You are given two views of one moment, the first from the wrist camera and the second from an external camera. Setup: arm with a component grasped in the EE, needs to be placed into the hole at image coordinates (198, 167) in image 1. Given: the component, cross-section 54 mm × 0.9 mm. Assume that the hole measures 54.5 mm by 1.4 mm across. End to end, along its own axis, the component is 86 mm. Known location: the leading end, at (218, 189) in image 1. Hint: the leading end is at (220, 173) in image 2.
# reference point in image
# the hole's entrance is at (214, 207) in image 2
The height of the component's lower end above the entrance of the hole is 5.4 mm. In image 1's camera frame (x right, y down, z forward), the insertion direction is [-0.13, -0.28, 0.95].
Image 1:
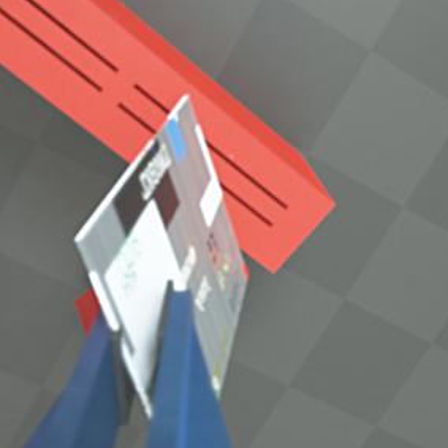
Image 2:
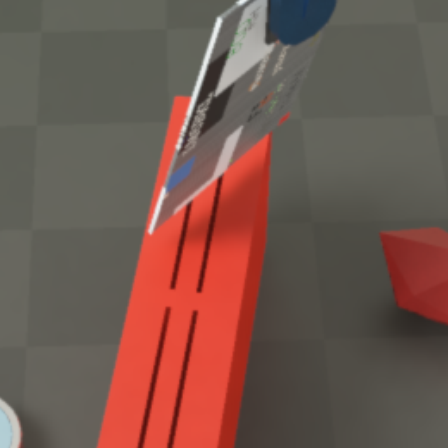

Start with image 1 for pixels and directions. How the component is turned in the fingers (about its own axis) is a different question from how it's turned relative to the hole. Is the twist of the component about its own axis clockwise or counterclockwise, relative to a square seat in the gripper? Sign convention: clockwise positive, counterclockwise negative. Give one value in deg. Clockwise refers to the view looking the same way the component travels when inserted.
-14
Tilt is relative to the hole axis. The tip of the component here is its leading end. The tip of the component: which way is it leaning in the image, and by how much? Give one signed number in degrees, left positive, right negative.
-12°
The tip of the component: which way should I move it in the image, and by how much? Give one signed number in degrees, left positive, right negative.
12°
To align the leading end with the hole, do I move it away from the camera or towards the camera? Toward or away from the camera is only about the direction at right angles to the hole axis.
towards
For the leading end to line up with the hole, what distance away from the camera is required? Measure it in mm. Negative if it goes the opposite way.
-5.6
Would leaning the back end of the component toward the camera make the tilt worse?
No
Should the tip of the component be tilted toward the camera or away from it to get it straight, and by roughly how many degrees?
Away from the camera, 4°
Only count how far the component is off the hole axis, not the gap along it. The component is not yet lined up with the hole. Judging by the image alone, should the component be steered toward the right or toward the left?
Toward the left
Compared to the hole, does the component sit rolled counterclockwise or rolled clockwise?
clockwise
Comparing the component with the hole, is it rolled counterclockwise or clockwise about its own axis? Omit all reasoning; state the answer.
clockwise
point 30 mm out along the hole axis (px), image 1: (201, 199)
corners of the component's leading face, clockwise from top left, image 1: (186, 100), (190, 99), (247, 270), (243, 271)
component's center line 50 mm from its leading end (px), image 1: (181, 278)
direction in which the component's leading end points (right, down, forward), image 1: [0.08, -0.37, 0.92]
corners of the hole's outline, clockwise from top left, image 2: (226, 131), (231, 131), (202, 290), (196, 289)
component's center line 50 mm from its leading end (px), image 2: (264, 56)
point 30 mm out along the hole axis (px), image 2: (215, 129)
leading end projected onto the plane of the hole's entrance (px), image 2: (220, 186)
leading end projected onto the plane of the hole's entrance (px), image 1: (217, 184)
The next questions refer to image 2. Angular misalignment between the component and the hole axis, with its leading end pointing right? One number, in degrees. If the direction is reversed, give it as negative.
-11
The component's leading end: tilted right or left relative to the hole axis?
left
